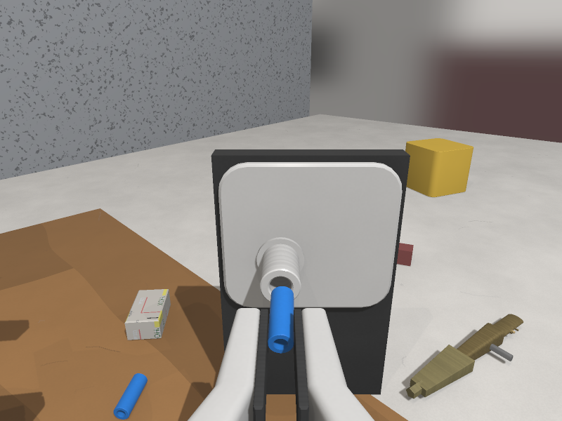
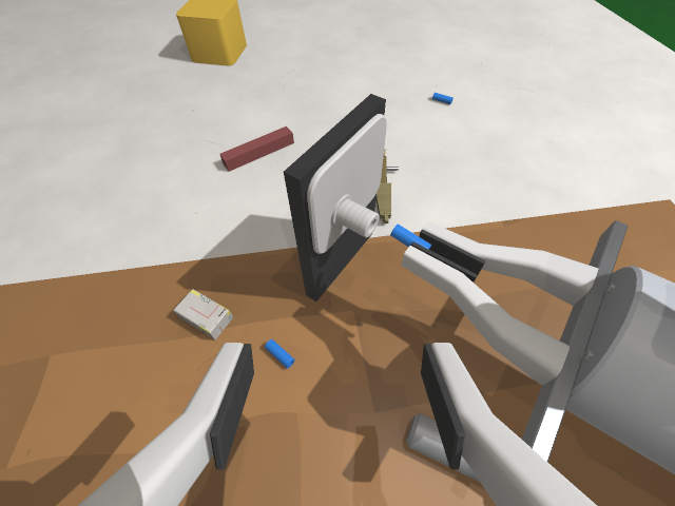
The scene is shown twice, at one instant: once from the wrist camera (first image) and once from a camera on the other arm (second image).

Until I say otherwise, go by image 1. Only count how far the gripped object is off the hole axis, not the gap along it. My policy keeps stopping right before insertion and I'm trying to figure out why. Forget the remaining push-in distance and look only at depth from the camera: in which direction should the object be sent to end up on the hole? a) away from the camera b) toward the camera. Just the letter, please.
a
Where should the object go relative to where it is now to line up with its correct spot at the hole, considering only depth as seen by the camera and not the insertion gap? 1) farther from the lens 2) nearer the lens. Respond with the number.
1
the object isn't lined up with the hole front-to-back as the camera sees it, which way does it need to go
back, away from the camera
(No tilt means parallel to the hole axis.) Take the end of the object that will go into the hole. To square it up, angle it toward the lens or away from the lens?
Away from the lens
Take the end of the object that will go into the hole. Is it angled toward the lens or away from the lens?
Toward the lens
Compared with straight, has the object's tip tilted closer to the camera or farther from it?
Closer to the camera.
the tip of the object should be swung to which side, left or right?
left
